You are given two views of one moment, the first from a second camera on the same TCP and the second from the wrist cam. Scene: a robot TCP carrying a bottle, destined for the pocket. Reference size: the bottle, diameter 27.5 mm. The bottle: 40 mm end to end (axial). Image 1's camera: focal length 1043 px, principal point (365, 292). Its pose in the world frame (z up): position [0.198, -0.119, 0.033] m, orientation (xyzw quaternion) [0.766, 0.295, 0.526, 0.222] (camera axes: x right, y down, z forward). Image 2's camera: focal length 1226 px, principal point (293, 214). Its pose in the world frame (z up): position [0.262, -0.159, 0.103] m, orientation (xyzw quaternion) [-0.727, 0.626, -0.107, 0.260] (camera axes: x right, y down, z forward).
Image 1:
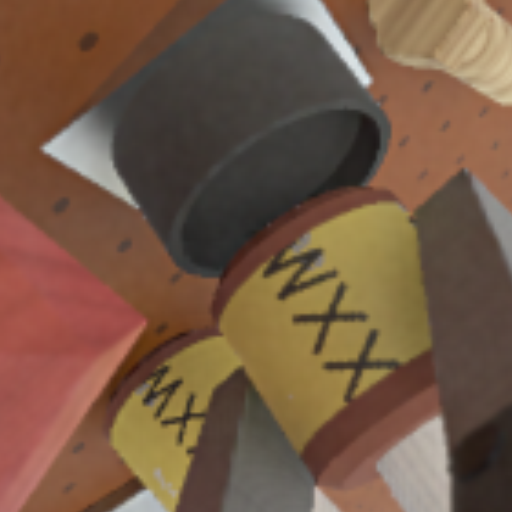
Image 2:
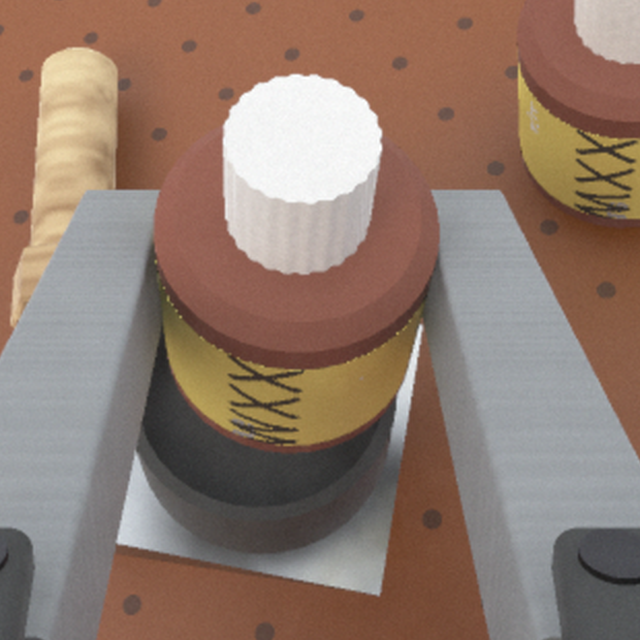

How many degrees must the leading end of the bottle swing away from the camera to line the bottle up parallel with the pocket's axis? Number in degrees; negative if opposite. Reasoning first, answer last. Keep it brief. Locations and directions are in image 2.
If it were straight, the bottle would be seen about 23° from end-on
It's seen about 26° from end-on
Its tail end leans 26 - 23 = 3° further from the camera, so its leading end points nearer to the camera
=> 3
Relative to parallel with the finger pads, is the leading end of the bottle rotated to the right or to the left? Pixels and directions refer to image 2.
left
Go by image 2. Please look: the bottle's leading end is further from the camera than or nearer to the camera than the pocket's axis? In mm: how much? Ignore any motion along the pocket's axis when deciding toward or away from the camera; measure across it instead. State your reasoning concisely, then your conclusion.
Image 2: leading end at (288, 345), pocket at (260, 384)
Image 1: leading end at (298, 247), pocket at (284, 193)
Let g be the gap along the axis, d the offset away from image 2's camera, and s the offset to the right in image 2
s ≈ 3.5 mm
In image 2 it looks 4.2 mm out along the axis: 0.37 g + 0.93 d - 0.03 s = 4.2
In image 1 it looks 6.5 mm out along the axis: 0.89 g + 0.42 d + 0.15 s = 6.5
Solving: g = 5.6 mm, d = 2.4 mm
=> further, 2.4 mm
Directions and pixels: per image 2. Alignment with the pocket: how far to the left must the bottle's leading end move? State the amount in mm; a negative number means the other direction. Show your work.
Leading end at (288, 345), pocket at (260, 384)
Gap along the axis ≈ 5.5 mm
Pushed straight in, it lands at (289, 364)
Its miss has a component of 29.5 px to the right
Scale that way ≈ 8.52 px/mm
Offset = 29.5 / 8.52 = 3.5 mm
=> 3.5
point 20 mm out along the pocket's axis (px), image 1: (372, 318)
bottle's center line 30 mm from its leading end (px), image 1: (432, 446)
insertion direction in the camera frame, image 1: [-0.55, -0.76, 0.34]
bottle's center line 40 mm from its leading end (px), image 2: (302, 139)
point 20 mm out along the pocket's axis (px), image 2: (255, 312)
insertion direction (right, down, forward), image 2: [0.00, 0.49, 0.87]
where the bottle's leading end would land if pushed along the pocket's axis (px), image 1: (275, 214)
